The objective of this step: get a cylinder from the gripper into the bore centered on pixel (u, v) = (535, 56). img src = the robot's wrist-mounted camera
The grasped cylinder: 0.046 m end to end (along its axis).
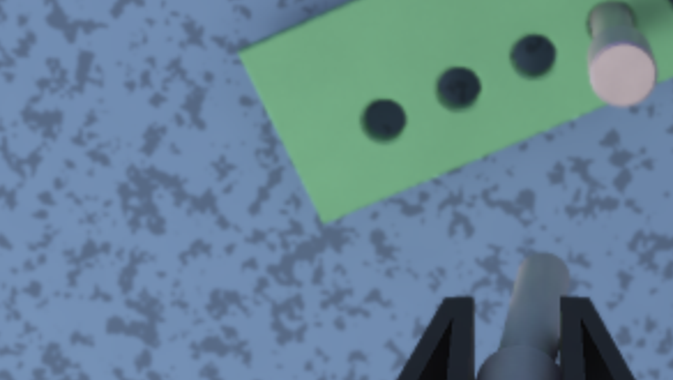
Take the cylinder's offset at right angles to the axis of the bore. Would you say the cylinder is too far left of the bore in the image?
No
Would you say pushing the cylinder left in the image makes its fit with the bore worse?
No
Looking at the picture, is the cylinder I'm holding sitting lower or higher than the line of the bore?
lower
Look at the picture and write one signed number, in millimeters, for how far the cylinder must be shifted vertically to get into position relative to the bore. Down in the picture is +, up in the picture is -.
-12.7 mm
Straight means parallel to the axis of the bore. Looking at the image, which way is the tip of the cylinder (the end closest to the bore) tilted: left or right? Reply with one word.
right
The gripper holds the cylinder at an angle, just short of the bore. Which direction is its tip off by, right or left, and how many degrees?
Right, 5 degrees
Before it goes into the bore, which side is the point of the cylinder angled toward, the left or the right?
It's angled toward the right.
